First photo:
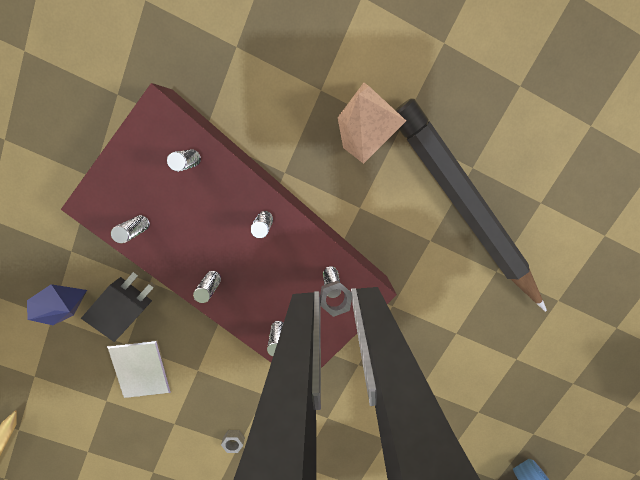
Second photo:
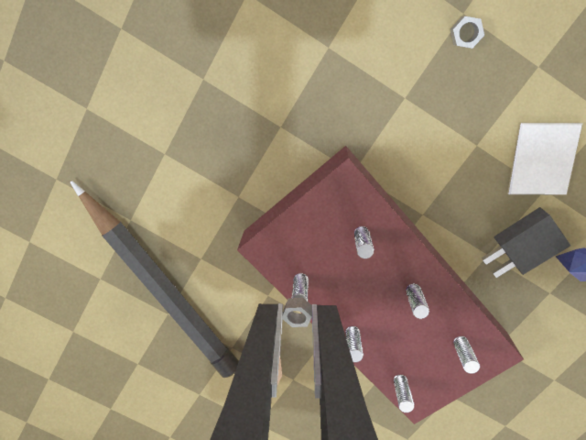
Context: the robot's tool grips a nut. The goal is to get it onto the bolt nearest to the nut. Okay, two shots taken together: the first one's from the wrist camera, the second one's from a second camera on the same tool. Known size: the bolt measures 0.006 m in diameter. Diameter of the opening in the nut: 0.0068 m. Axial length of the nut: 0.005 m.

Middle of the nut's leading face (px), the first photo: (334, 296)
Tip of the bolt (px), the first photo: (333, 290)
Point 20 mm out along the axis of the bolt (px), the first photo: (337, 319)
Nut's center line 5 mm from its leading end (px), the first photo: (336, 299)
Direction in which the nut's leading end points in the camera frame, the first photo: [-0.10, -0.04, 0.99]
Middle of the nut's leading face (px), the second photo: (298, 306)
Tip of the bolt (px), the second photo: (299, 300)
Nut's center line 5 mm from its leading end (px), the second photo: (296, 317)
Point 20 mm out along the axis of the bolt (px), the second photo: (297, 333)
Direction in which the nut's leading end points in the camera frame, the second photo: [0.15, -0.58, 0.80]
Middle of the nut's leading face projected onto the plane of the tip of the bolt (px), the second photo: (299, 300)
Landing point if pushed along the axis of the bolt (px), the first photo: (333, 291)

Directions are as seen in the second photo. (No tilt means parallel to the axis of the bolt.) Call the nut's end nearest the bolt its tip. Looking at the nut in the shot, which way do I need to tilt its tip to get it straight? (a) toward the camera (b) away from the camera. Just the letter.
b

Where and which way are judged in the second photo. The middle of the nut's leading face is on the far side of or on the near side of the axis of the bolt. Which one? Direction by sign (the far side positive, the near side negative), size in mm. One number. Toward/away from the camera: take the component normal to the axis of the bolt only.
0

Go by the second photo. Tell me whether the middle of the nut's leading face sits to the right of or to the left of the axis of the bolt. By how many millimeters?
0 mm
